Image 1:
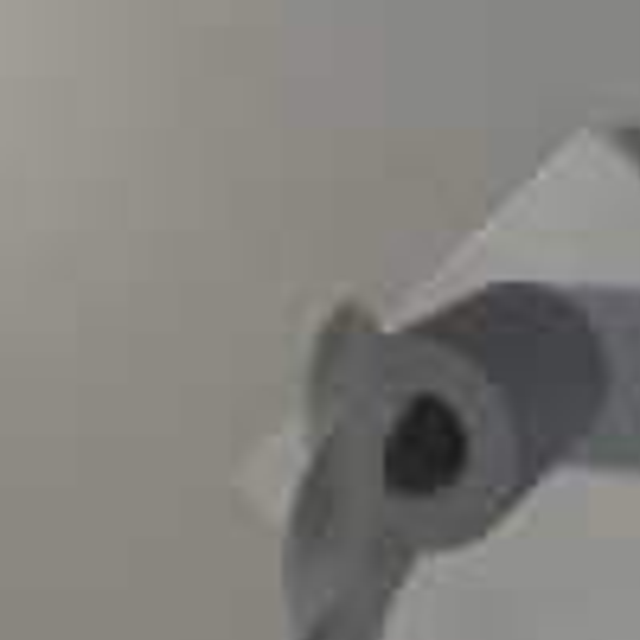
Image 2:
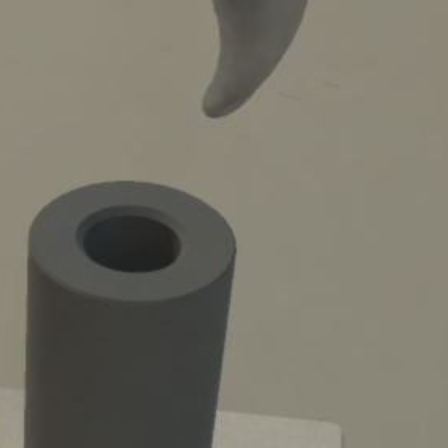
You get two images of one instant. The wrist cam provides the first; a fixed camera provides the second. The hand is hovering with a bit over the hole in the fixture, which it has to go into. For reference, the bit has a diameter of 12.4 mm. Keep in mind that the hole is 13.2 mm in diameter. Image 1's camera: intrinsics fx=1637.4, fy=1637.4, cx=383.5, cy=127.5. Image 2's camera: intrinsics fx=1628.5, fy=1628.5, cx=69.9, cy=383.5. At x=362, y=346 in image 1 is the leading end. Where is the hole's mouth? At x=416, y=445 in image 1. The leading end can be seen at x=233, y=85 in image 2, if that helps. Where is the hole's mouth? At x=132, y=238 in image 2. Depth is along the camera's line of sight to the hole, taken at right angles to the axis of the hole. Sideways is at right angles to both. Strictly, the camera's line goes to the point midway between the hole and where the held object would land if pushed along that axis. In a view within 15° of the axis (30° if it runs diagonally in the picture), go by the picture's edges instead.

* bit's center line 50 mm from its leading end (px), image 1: x=348, y=599
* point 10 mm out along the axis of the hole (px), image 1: x=387, y=466
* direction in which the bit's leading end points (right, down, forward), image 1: [0.01, -0.31, 0.95]
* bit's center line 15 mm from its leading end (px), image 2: x=251, y=15
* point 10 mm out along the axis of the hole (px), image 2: x=137, y=175
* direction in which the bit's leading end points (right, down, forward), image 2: [-0.05, 0.41, 0.91]
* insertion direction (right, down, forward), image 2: [-0.03, 0.75, 0.66]
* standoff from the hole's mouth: 18 mm
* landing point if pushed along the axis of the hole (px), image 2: x=221, y=197
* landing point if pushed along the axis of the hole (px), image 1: x=414, y=319

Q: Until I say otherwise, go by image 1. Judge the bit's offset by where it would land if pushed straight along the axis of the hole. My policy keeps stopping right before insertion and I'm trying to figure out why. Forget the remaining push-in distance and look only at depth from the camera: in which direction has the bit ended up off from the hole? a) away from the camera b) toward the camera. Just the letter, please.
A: b

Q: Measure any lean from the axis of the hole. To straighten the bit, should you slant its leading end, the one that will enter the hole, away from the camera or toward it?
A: toward

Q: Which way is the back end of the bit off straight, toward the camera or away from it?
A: Toward the camera, by 9°.

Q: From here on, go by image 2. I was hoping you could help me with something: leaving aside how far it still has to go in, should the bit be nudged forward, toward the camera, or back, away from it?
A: forward

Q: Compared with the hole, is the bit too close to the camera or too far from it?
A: Too far
